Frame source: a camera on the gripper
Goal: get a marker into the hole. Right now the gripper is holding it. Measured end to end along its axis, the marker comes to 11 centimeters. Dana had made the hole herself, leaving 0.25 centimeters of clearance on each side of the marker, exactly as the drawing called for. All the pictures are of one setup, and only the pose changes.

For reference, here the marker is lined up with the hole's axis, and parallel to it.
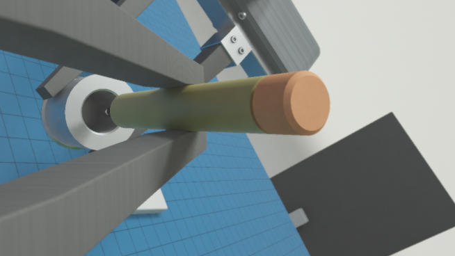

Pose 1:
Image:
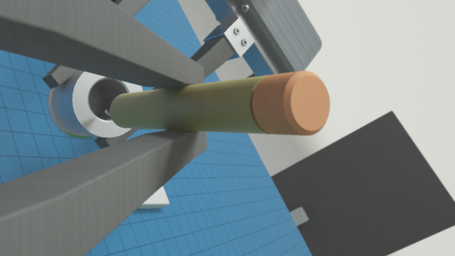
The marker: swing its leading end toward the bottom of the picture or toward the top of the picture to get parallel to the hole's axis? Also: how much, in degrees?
0°
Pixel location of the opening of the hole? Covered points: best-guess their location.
(109, 99)
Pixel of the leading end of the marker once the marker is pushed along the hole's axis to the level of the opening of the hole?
(102, 111)

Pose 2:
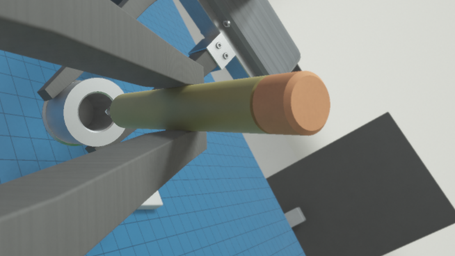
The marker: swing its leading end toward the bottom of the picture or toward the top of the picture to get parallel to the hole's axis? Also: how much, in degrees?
0°
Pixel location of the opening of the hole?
(97, 111)
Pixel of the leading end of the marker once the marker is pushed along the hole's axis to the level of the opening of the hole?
(85, 112)

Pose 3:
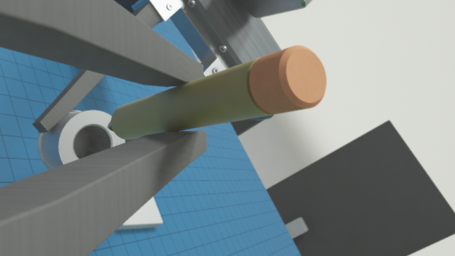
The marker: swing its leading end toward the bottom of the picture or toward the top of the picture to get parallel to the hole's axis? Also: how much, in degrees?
5° up
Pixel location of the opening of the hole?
(93, 144)
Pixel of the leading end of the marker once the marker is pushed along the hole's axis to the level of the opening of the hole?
(86, 127)

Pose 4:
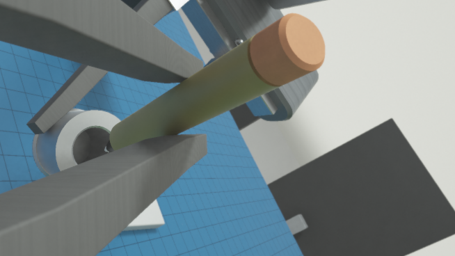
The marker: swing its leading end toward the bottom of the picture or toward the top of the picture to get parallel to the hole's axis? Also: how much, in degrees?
15° up
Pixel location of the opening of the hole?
(95, 149)
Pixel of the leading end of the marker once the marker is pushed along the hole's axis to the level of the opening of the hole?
(101, 149)

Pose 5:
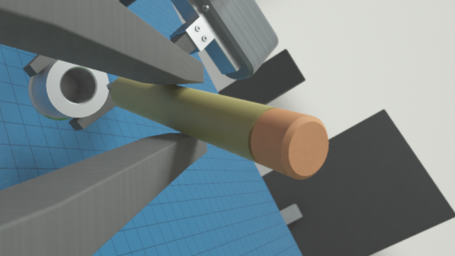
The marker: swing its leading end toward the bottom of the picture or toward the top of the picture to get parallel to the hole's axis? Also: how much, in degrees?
10° down
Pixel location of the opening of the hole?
(78, 85)
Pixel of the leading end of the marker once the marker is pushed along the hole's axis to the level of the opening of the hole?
(74, 91)

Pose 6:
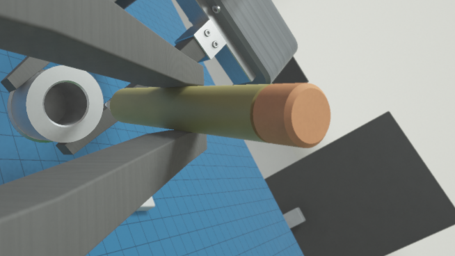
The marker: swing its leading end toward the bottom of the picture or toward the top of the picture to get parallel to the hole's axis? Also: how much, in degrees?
3° down
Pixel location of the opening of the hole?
(66, 103)
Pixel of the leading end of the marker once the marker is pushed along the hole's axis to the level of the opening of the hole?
(98, 105)

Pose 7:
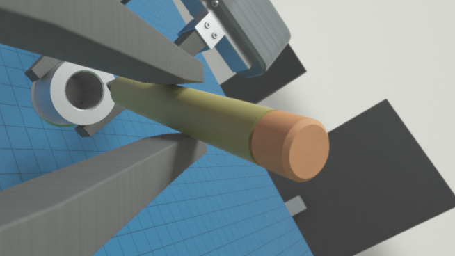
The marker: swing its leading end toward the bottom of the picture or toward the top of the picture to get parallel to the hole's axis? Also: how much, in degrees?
11° down
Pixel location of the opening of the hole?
(85, 90)
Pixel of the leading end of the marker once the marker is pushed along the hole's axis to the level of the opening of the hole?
(83, 88)
